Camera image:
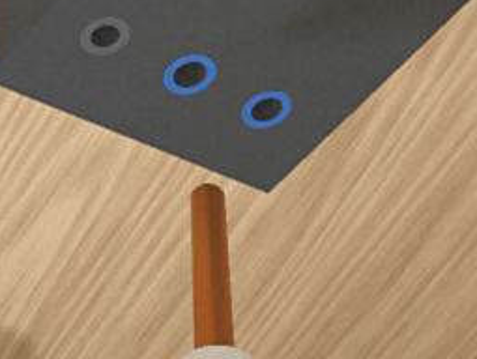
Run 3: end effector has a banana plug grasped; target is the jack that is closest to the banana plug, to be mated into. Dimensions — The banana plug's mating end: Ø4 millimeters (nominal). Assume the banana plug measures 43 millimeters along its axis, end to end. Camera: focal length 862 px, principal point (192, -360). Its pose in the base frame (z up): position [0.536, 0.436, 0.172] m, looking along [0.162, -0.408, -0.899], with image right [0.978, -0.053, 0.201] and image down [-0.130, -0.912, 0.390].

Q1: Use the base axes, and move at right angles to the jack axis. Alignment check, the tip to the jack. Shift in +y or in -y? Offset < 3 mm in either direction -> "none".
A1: none
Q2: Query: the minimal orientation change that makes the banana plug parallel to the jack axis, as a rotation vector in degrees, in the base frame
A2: [3, 10, 0]
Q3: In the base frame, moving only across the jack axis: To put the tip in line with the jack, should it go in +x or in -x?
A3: +x
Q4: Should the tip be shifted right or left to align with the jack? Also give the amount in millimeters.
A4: 1 mm right
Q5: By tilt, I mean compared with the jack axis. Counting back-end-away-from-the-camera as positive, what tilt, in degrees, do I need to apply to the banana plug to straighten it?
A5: 4 degrees
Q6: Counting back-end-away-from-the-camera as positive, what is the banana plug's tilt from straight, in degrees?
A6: -4 degrees
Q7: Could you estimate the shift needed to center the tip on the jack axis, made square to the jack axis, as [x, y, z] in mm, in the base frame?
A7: [1.3, -1.6, 0.0]
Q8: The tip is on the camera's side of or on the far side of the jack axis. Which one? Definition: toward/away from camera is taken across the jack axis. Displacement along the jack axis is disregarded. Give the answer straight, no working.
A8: Camera's side
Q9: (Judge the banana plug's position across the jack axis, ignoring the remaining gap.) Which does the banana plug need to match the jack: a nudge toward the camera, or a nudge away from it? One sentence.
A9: It needs a nudge away from the camera.
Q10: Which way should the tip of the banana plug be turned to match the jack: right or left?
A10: Left
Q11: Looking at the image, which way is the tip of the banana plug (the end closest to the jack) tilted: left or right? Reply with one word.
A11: right
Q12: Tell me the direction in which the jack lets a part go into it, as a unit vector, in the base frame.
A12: [0.00, 0.00, -1.00]
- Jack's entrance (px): (189, 74)
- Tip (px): (207, 191)
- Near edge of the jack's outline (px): (187, 62)
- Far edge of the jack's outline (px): (192, 86)
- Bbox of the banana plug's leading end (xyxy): [195, 183, 219, 199]
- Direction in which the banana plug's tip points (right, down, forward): [-0.03, -0.37, 0.93]
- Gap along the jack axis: 17 mm
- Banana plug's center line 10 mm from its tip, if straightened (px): (228, 284)
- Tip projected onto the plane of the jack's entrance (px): (179, 68)
